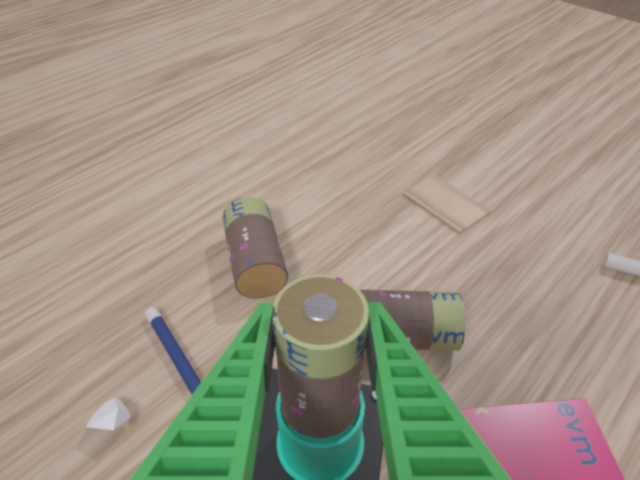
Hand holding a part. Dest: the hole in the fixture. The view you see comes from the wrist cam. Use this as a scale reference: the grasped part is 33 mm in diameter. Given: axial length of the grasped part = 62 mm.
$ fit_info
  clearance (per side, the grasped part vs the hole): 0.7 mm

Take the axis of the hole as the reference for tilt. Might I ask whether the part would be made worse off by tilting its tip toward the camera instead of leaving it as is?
Yes
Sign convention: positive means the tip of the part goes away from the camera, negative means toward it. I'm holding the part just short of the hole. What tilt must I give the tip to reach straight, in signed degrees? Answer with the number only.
3
